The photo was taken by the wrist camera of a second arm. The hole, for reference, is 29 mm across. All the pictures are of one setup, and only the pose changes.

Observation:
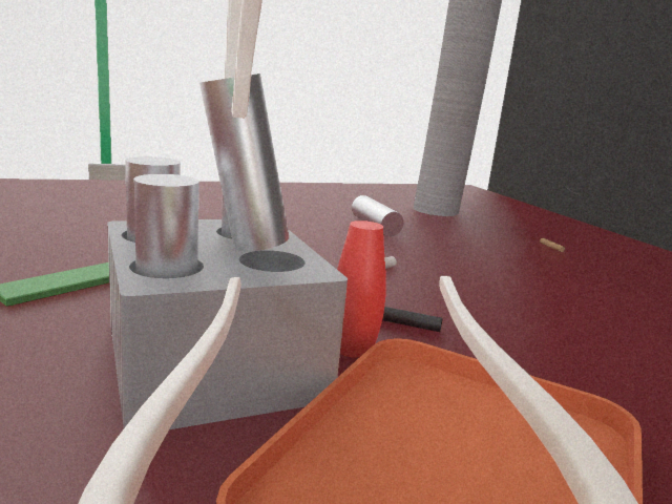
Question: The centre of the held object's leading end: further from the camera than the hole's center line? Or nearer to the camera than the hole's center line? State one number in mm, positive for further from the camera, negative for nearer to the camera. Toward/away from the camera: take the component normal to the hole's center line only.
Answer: -1.8

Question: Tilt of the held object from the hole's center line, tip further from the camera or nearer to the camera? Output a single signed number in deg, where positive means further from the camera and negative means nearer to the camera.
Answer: 0

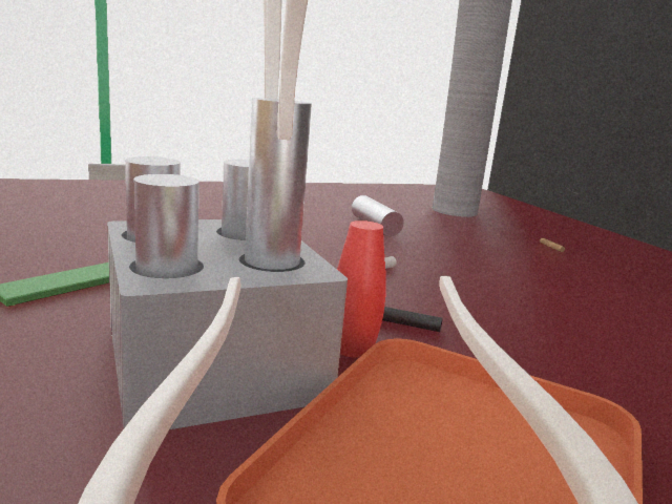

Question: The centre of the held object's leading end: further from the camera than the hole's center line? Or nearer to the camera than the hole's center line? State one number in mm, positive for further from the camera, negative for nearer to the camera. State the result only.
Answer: 0.0

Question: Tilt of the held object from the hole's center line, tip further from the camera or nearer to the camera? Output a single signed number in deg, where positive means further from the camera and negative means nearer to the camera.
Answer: 0

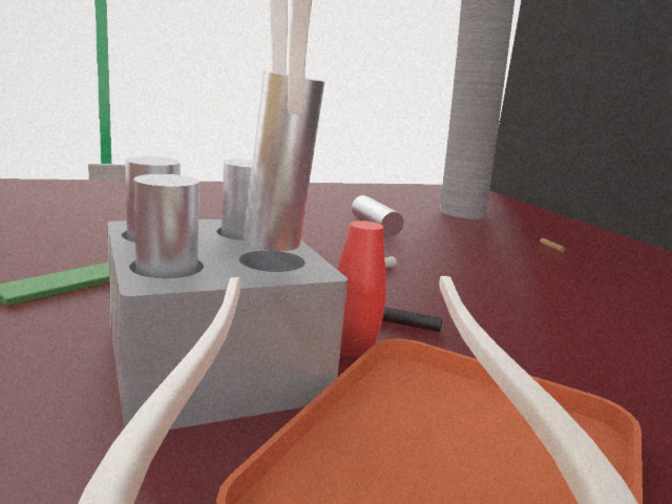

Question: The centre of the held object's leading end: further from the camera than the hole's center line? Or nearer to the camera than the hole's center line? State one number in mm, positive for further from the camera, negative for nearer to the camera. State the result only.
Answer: -4.4

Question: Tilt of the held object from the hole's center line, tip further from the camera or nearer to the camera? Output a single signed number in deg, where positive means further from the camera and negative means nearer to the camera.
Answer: 2

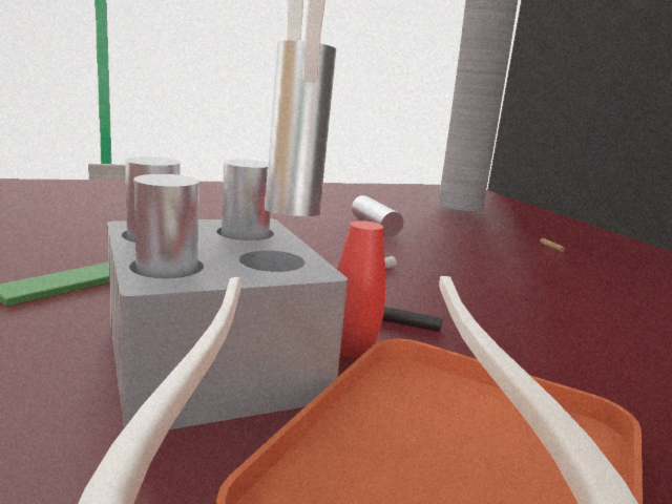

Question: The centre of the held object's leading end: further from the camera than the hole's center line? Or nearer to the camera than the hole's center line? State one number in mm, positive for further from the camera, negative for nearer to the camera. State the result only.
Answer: 2.0

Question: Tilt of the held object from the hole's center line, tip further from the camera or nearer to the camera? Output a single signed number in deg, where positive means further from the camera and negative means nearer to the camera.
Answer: -5

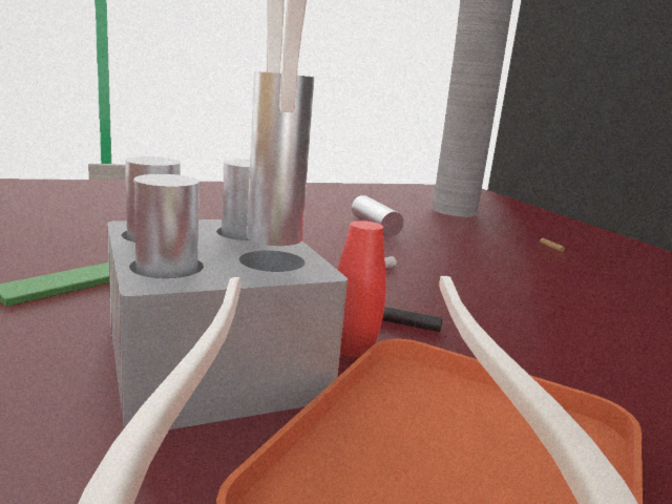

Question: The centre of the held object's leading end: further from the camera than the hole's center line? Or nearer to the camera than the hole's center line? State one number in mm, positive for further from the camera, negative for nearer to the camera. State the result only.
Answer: 0.4

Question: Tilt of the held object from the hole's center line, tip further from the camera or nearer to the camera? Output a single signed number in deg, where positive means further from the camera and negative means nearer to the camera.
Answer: 0

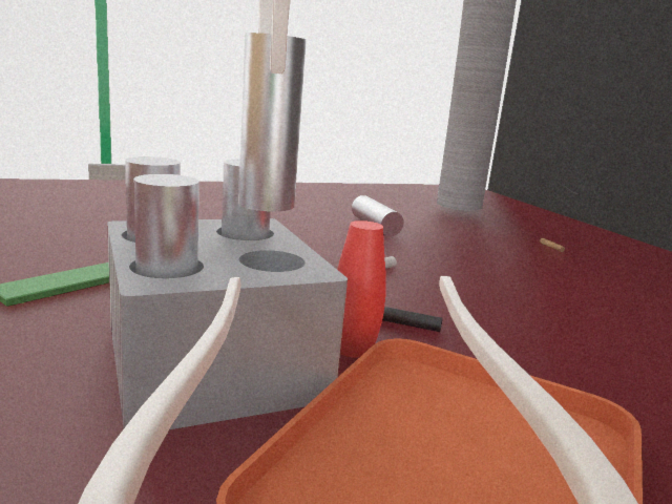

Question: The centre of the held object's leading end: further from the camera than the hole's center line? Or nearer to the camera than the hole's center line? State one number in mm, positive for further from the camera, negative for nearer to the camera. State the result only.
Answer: 3.3

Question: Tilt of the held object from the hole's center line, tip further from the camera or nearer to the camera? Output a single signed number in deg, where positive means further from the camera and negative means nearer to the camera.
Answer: 0

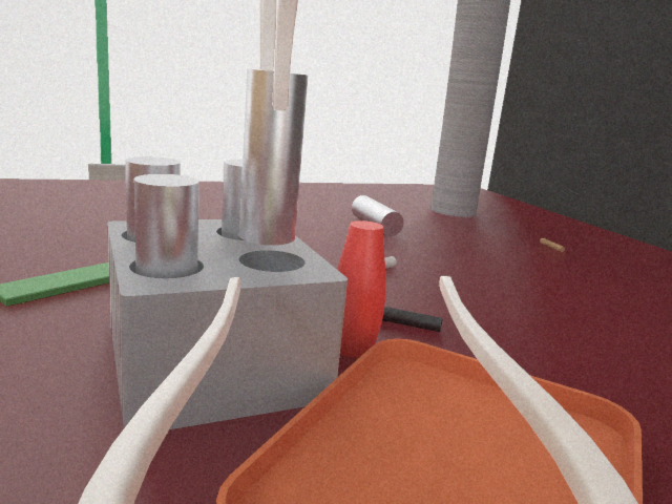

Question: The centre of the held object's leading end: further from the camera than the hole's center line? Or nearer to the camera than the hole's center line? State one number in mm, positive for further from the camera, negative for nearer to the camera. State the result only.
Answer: -0.5

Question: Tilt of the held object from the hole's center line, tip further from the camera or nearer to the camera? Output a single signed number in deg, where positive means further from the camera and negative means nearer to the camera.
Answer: 1

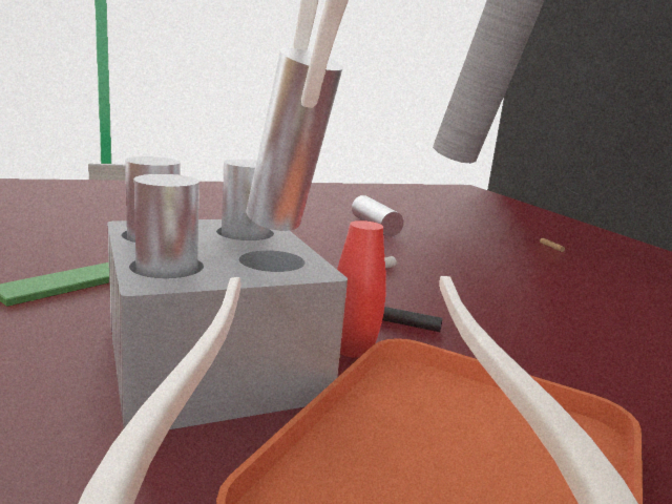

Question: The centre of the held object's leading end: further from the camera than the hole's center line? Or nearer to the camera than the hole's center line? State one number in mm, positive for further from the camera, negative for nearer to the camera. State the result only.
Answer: 2.5

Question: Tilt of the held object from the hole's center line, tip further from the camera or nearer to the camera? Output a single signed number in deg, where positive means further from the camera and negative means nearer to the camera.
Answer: 14
